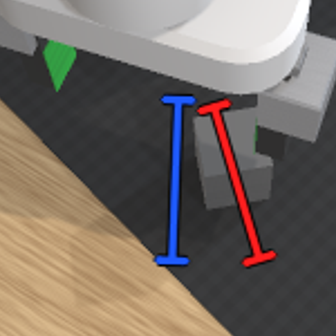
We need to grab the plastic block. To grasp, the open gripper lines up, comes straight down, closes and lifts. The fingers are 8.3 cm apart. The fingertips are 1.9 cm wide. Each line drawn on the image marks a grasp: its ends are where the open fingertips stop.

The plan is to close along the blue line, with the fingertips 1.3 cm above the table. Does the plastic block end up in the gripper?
No
